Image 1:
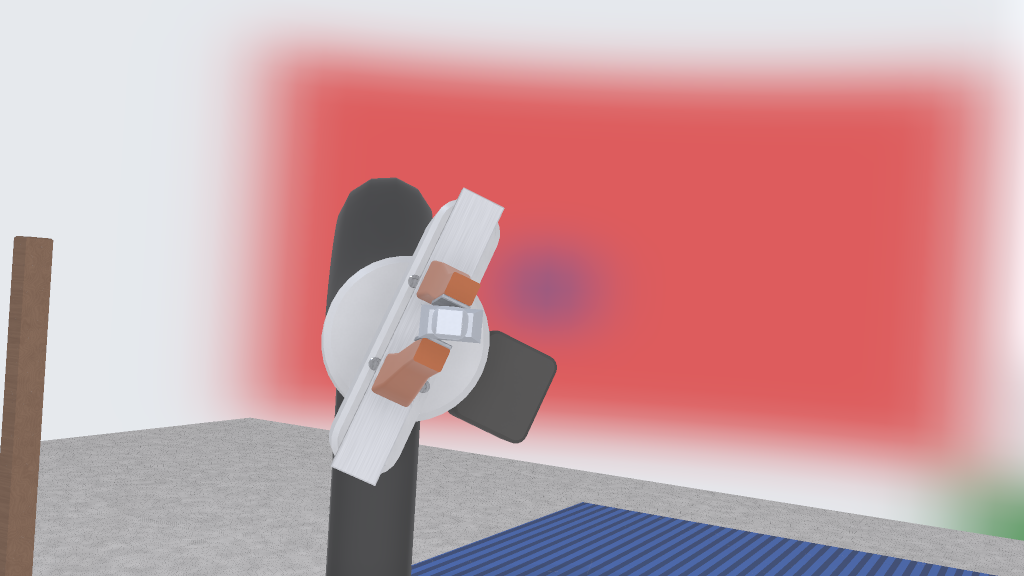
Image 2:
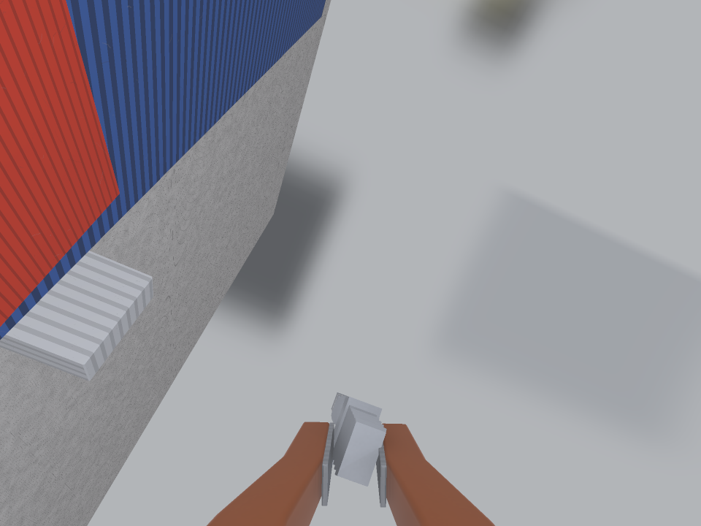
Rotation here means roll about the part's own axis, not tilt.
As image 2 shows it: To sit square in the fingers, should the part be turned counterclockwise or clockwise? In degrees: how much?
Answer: counterclockwise, 20 deg
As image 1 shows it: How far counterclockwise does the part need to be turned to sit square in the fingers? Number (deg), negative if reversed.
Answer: -20
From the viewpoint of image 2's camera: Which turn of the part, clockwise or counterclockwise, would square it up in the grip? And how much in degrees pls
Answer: counterclockwise, 20 deg
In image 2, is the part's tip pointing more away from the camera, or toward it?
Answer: away
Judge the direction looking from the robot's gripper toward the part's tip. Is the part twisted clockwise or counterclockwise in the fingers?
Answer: clockwise
